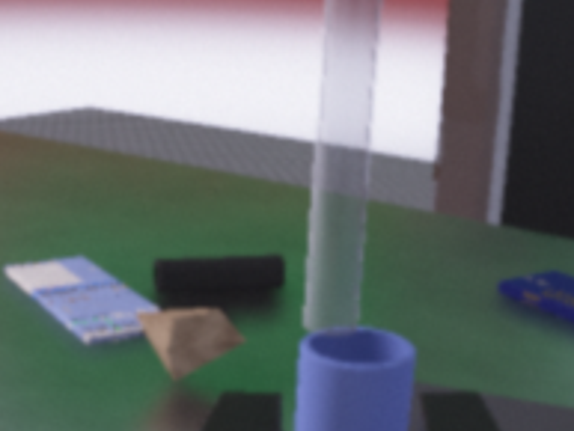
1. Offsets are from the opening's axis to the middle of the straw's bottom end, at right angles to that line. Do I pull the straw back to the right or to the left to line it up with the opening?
right
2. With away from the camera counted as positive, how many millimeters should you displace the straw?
2.4 mm
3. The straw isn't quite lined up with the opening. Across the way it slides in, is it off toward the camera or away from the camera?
toward
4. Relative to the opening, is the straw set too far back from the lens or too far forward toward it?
Too far forward toward the lens, 2.4 mm.
